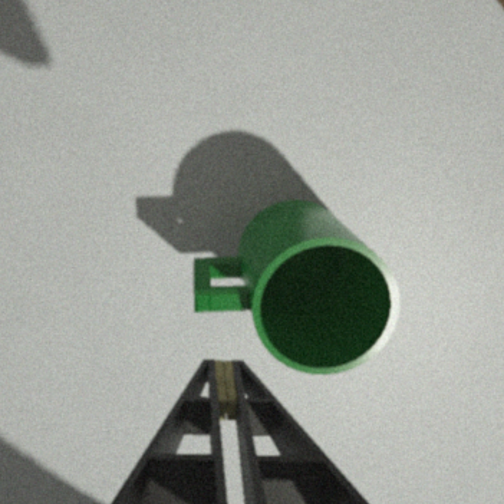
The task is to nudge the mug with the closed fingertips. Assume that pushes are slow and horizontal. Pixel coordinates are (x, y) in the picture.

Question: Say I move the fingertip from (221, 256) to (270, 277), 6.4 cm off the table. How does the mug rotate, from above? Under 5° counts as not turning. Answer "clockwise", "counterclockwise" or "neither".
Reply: neither
